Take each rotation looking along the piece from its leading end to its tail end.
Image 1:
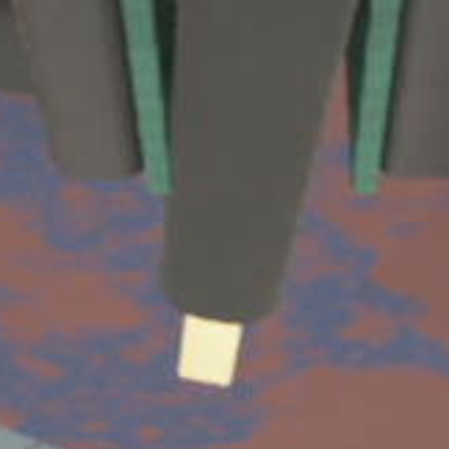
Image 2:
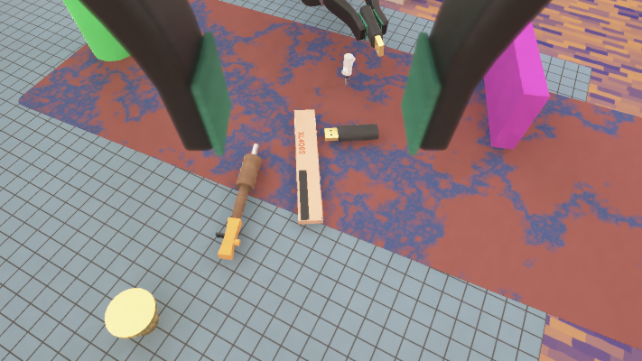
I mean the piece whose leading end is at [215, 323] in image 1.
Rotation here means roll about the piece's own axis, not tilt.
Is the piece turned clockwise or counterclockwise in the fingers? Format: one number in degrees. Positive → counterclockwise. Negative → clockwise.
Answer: 8.7

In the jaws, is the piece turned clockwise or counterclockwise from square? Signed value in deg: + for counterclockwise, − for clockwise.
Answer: 8.7

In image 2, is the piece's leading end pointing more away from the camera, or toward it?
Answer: Toward
